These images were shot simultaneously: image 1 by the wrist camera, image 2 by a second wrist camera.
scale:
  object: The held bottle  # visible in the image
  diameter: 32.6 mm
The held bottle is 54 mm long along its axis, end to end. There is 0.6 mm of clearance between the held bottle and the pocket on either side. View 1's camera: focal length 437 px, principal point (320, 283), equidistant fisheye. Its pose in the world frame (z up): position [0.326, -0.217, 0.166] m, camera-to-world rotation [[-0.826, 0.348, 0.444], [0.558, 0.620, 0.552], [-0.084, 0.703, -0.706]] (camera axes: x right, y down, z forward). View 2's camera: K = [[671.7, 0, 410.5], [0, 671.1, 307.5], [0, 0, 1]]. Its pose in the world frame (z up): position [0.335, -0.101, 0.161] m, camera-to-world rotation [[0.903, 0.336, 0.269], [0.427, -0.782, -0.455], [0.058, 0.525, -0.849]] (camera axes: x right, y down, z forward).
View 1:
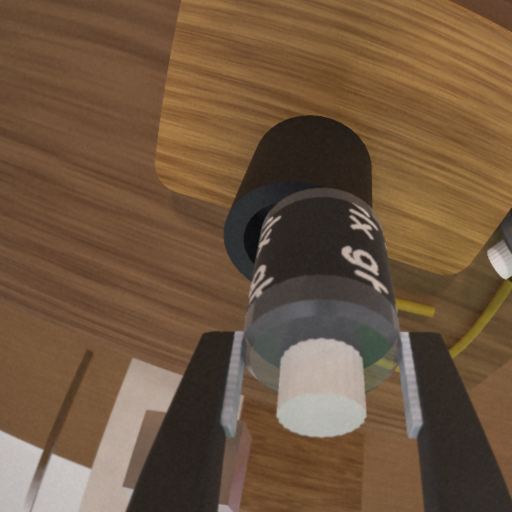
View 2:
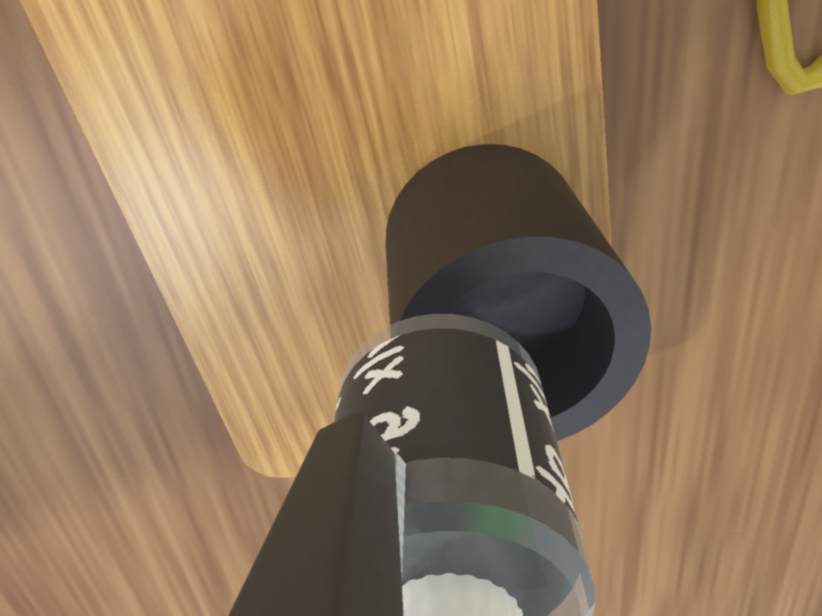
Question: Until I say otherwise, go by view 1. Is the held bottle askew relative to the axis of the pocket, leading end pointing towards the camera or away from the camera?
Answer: Away

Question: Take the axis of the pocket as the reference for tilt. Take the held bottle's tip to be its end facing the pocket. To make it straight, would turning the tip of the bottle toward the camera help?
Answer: Yes

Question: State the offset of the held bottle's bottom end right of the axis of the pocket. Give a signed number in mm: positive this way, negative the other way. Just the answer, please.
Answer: 6.6

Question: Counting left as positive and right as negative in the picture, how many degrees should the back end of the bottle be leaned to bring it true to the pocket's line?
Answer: 4°

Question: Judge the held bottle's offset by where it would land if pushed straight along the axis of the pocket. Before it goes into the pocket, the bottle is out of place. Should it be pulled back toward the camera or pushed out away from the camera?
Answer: Pushed out

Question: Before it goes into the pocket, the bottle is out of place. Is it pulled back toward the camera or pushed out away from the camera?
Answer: Pulled back
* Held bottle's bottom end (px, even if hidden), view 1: (322, 236)
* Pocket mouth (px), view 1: (297, 246)
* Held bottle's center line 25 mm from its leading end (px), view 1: (321, 303)
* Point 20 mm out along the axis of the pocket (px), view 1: (288, 292)
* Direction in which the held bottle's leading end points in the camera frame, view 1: [0.01, -0.68, 0.74]
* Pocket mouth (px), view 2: (521, 354)
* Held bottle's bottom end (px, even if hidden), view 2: (440, 393)
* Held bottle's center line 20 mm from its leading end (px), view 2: (443, 480)
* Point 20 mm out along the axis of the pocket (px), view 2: (547, 429)
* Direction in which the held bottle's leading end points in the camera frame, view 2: [0.02, -0.48, 0.87]
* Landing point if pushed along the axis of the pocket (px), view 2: (434, 354)
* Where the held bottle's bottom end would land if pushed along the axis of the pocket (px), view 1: (325, 212)
